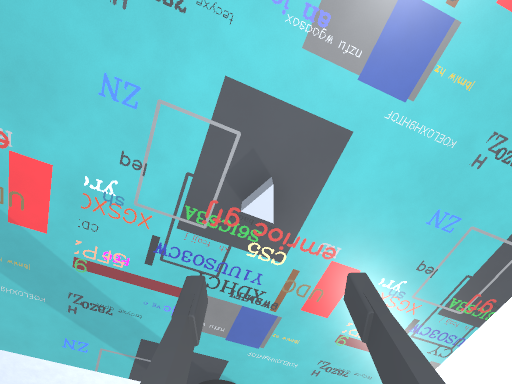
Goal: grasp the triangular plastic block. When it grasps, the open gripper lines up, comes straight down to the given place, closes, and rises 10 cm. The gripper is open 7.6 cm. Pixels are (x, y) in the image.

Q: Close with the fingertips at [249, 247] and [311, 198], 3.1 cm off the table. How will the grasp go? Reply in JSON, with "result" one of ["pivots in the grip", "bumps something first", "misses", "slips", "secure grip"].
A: {"result": "misses"}
